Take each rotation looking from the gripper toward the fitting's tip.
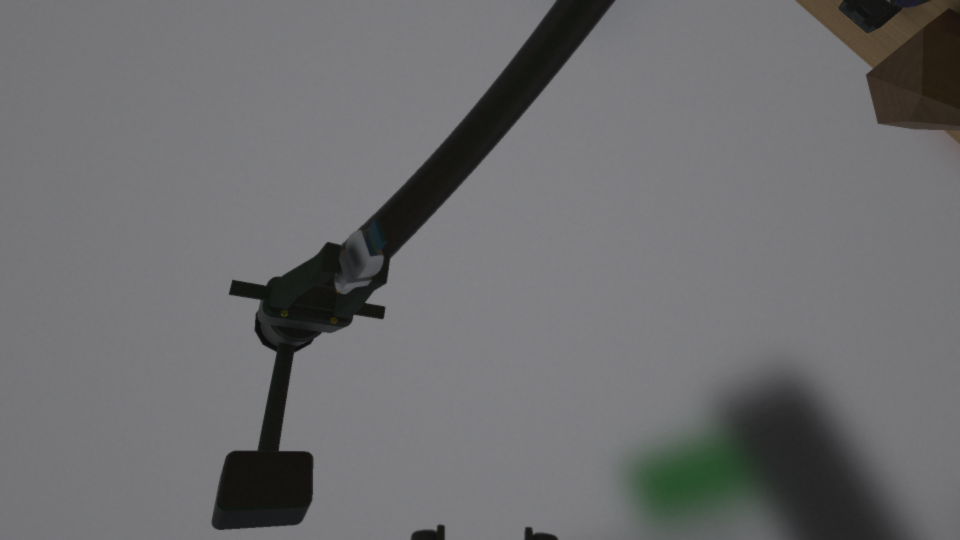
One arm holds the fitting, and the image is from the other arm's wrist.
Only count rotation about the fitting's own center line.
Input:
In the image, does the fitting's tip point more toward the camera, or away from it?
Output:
Toward

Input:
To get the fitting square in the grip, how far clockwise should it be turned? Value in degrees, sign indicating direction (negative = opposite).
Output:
-22

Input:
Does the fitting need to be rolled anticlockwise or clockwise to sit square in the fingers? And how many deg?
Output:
Anticlockwise, 22 degrees
